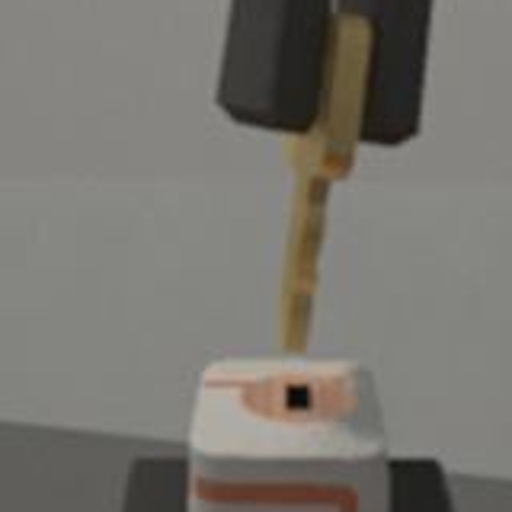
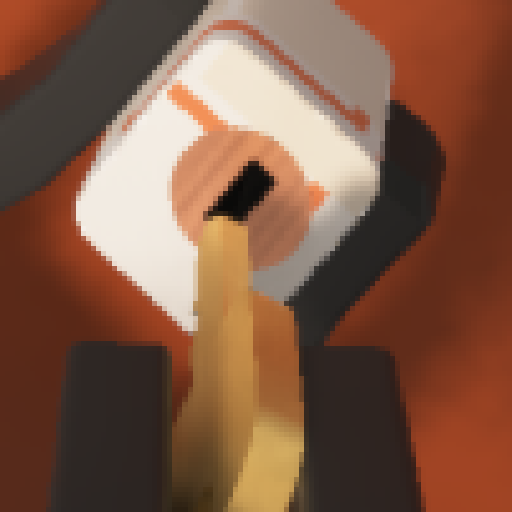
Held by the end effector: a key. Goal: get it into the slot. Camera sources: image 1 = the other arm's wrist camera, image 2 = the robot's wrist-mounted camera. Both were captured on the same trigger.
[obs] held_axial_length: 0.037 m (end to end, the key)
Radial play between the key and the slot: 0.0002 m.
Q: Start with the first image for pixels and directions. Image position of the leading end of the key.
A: (291, 349)
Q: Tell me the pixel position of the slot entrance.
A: (297, 397)
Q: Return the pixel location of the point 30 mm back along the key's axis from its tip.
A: (328, 71)
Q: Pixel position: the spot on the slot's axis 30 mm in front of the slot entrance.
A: (297, 116)
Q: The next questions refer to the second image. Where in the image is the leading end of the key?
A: (216, 237)
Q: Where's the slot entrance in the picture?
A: (240, 198)
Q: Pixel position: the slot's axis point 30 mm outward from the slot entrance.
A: (175, 430)
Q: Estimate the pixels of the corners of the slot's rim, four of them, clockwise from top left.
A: (252, 156), (278, 180), (228, 239), (202, 216)
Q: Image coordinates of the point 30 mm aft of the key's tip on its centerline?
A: (223, 497)
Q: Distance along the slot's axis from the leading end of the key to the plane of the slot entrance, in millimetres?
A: 5.3 mm
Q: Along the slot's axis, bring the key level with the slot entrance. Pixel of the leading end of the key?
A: (226, 202)
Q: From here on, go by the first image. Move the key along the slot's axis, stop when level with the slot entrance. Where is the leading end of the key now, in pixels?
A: (292, 402)
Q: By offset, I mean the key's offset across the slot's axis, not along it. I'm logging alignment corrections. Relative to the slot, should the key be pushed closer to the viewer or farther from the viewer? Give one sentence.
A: It should be pushed farther from the viewer.
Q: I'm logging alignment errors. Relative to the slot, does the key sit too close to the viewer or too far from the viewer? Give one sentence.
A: It sits too close to the viewer.
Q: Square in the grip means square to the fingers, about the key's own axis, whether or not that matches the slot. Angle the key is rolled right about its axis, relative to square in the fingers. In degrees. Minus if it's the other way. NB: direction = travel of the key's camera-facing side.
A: -25
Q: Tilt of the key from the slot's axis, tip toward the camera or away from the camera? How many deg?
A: toward, 7 deg
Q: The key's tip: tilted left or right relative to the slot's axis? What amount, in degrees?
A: left, 8 deg
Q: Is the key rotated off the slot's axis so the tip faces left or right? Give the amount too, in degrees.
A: left, 8 deg
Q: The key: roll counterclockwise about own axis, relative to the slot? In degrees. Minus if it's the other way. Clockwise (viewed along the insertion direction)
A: +13
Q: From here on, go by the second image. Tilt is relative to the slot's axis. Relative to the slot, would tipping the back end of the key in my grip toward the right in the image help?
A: No
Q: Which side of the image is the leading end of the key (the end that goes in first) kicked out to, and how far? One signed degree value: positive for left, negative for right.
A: 10°
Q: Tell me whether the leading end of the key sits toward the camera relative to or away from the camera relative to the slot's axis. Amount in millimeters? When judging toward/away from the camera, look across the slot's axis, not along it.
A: away, 0.9 mm
